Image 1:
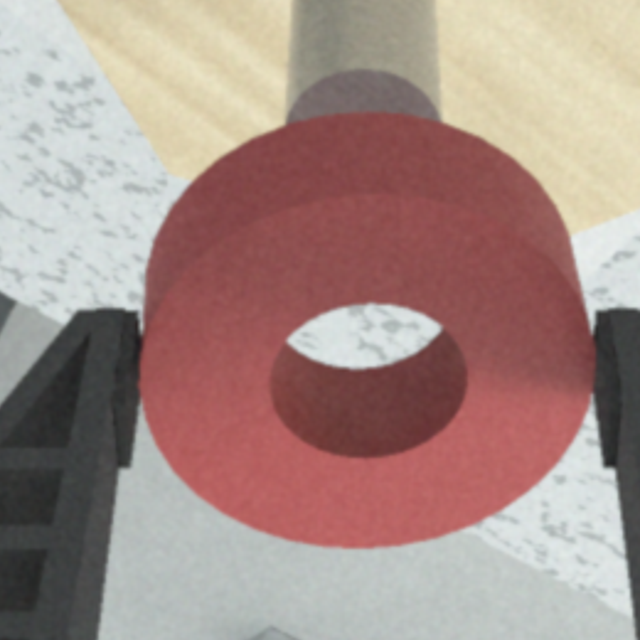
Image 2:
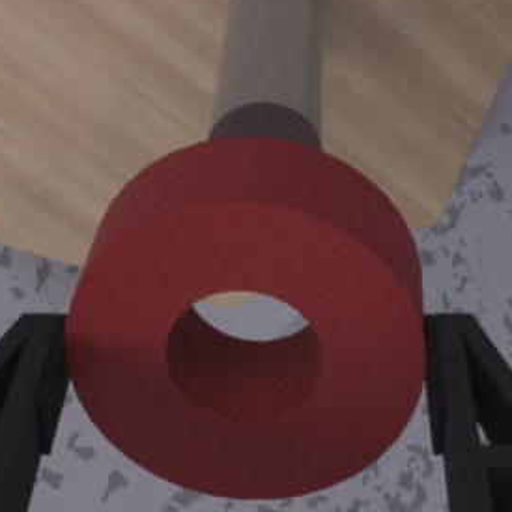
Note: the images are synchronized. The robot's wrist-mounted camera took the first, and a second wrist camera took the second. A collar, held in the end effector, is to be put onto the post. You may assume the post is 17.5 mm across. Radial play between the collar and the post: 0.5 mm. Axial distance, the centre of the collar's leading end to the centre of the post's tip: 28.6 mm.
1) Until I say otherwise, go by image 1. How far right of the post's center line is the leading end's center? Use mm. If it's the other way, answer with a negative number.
-0.2

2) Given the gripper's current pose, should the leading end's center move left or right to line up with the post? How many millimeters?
Right, 0.2 mm

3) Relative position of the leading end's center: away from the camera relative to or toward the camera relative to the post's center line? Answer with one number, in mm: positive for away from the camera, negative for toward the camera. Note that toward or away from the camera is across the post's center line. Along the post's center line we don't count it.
-0.1

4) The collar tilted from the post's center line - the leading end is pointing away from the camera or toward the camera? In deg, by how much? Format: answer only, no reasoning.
Toward, 1 degree

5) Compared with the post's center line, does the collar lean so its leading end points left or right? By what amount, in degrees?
Left, 3 degrees

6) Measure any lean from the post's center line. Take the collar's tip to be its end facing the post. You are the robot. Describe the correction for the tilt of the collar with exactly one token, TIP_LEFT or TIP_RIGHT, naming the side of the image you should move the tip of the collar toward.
TIP_RIGHT
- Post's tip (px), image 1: [363, 139]
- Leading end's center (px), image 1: [361, 294]
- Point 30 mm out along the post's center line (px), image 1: [363, 304]
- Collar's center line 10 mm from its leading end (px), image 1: [366, 358]
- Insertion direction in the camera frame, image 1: [0.00, -0.61, 0.79]
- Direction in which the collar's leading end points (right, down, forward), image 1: [-0.05, -0.62, 0.78]
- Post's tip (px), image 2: [263, 153]
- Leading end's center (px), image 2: [256, 280]
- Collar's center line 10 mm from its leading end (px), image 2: [247, 335]
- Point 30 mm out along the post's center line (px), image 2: [254, 287]
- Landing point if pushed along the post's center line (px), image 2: [265, 154]
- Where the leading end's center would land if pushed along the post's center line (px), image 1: [361, 138]

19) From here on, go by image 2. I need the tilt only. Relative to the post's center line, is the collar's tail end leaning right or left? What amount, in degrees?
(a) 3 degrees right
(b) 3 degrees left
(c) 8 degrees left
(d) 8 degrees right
b
